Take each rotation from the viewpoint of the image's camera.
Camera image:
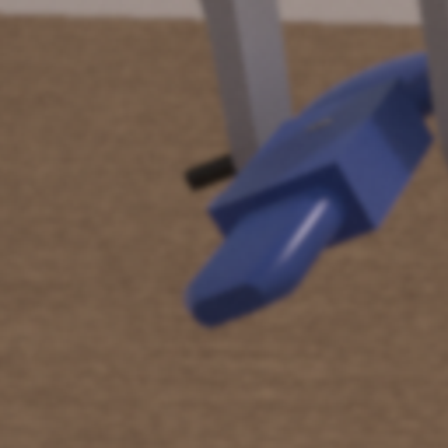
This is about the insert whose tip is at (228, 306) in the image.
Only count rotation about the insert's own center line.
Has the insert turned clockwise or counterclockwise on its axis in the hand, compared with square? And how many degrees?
counterclockwise, 17 degrees
